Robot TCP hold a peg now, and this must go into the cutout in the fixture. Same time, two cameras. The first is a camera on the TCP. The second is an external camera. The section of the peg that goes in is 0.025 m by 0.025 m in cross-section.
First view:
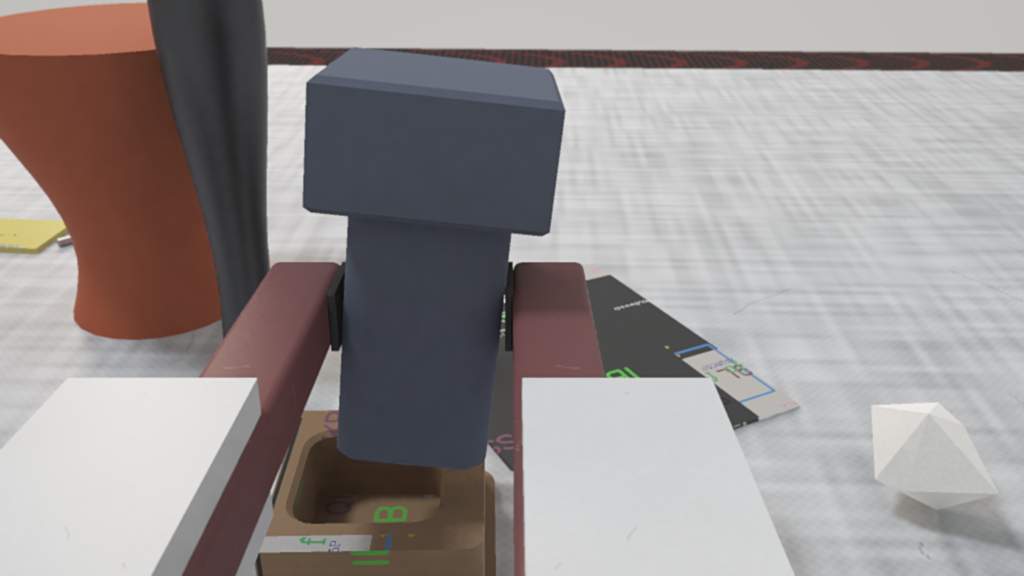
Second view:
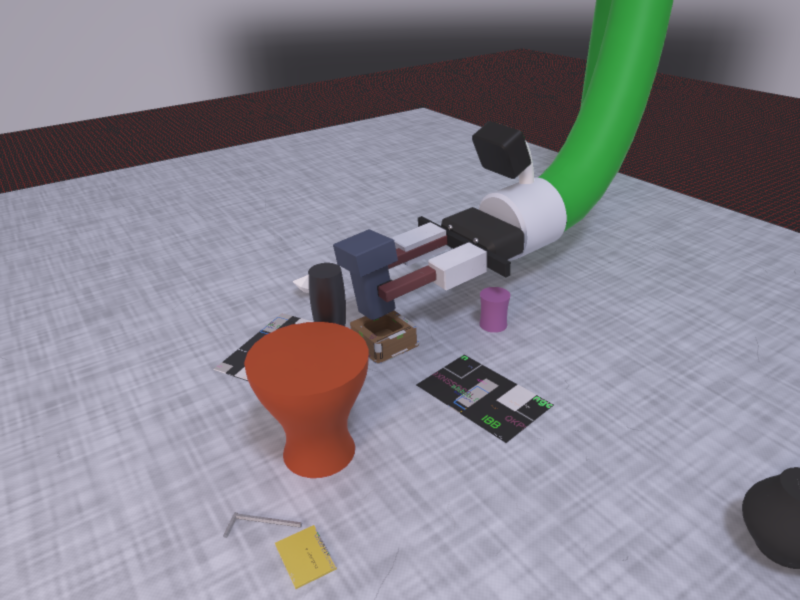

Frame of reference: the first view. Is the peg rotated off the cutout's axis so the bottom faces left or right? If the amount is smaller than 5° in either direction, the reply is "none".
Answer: Left

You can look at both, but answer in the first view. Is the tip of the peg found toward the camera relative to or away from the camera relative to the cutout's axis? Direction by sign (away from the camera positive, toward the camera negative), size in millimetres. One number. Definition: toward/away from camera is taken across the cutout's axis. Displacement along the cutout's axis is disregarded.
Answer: -2

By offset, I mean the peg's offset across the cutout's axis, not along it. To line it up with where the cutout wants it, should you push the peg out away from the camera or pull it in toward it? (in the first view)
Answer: Push out

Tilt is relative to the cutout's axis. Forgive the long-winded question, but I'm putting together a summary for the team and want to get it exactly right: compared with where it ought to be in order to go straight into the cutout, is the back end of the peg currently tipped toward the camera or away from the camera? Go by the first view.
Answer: Away

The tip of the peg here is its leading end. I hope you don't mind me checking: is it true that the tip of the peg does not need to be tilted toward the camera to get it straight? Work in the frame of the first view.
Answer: Yes

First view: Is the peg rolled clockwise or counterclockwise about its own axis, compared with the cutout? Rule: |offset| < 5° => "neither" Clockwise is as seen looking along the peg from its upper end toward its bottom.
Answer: neither

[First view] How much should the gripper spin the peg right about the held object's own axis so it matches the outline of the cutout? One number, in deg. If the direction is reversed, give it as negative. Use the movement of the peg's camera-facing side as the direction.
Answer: 1
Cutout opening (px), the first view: (371, 472)
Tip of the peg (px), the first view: (416, 429)
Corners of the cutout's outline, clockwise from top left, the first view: (312, 432), (444, 430), (438, 518), (286, 520)
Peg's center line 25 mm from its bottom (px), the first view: (426, 298)
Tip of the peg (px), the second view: (377, 310)
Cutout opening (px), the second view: (383, 324)
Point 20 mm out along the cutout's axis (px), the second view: (382, 303)
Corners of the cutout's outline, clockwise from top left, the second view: (361, 323), (386, 312), (404, 325), (379, 337)
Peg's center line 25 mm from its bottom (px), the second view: (371, 283)
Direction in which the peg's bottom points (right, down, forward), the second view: [0.16, 0.86, 0.48]
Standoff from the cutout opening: 10 mm
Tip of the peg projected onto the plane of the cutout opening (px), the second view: (377, 320)
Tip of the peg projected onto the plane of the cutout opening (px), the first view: (418, 473)

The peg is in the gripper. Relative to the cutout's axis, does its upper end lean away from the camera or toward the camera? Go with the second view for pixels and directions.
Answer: Away

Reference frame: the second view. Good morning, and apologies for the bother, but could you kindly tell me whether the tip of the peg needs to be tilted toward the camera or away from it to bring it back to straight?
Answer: Away
